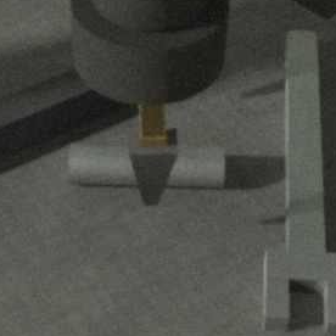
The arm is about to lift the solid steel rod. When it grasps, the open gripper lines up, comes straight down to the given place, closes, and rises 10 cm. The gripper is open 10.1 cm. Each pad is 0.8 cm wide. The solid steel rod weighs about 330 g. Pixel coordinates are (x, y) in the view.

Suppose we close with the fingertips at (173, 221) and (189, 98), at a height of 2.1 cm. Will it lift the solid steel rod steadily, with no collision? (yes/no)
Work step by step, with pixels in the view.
Way in: clear.
The fingers overlap it by 0.3 cm from their tips.
They meet a corner or a slope.
That's too steep for friction to hold.
Answer: no
